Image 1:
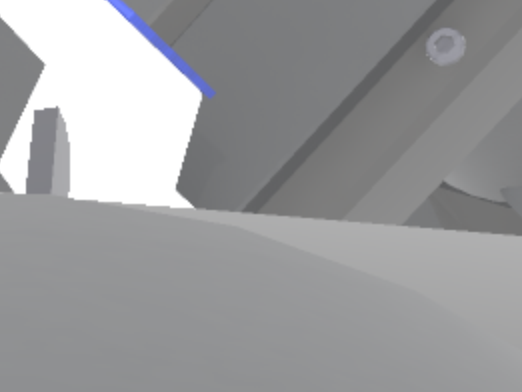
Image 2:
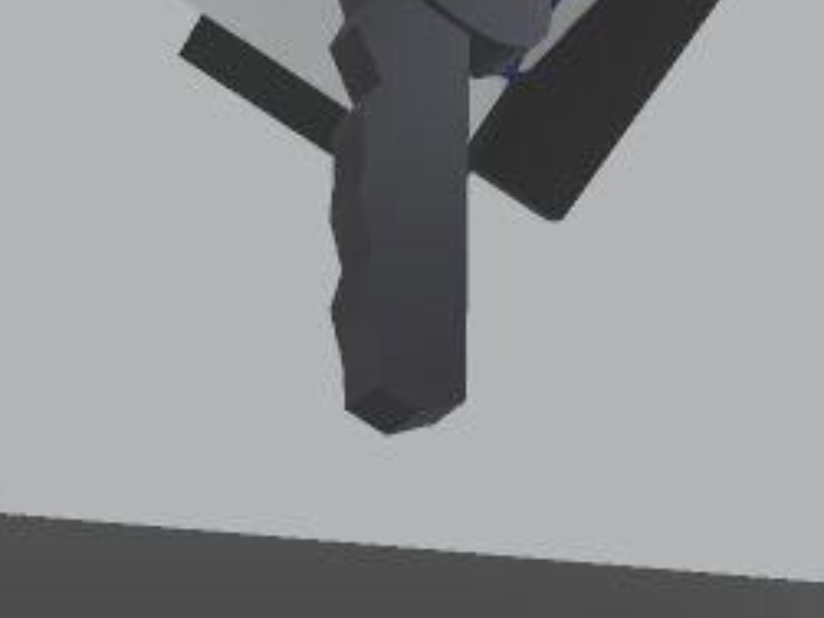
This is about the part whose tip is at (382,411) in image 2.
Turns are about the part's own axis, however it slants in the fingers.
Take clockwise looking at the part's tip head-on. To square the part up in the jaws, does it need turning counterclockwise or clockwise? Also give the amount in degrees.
counterclockwise, 16°
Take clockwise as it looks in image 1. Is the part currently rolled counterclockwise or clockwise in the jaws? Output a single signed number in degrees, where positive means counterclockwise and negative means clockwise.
16
